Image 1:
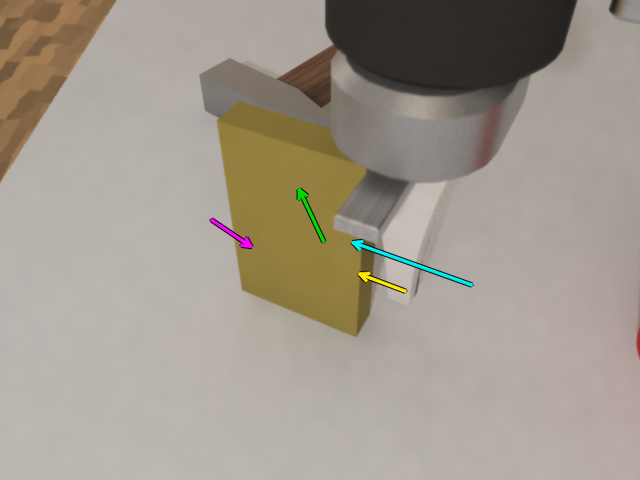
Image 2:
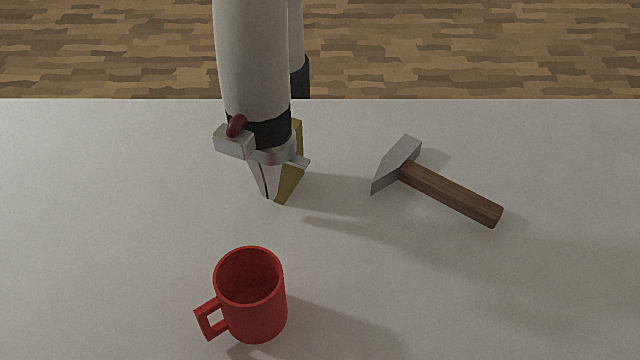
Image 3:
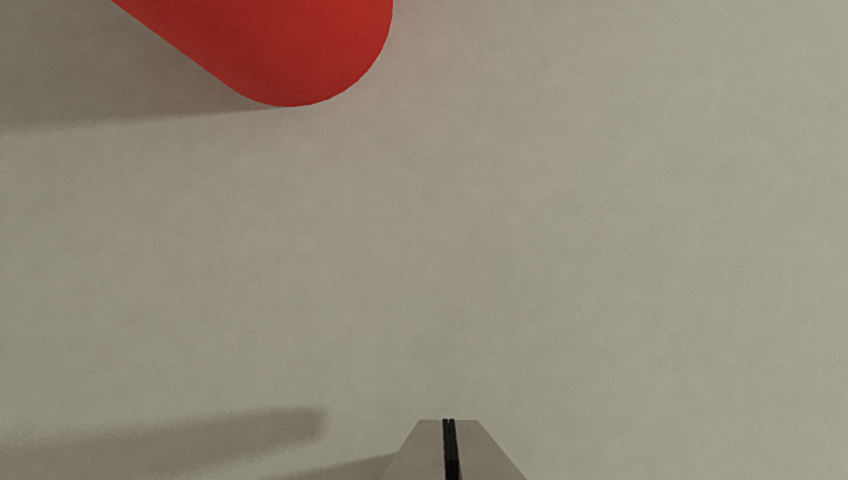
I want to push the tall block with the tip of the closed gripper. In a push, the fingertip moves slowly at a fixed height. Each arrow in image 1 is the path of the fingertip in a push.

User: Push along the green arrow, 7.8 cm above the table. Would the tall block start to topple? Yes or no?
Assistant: Yes
